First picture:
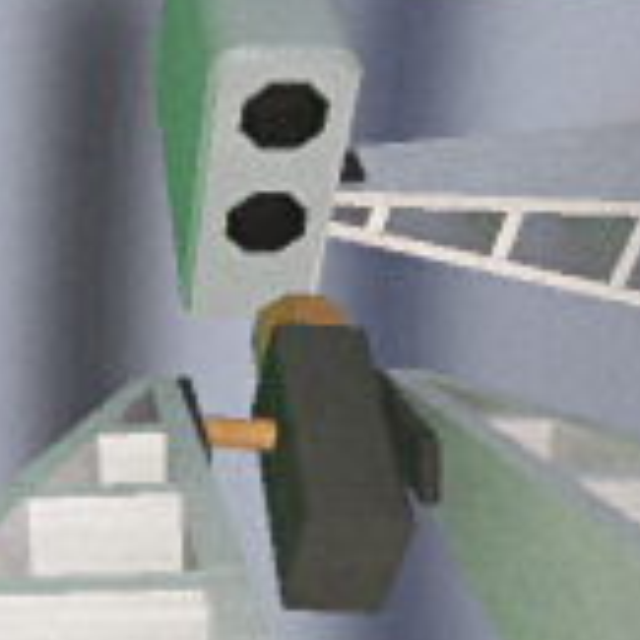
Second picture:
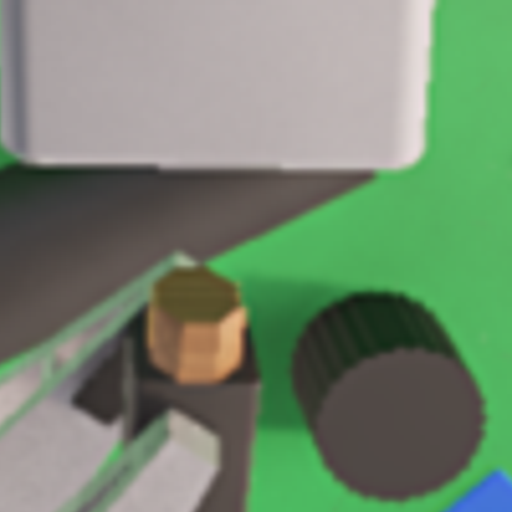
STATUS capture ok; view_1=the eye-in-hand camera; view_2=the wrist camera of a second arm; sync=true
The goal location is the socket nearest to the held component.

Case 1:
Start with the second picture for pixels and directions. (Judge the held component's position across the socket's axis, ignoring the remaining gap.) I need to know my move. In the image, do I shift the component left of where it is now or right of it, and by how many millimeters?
Right of it, 4.6 mm

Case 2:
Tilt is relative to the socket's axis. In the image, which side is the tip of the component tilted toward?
Right

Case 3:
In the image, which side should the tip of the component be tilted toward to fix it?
Left
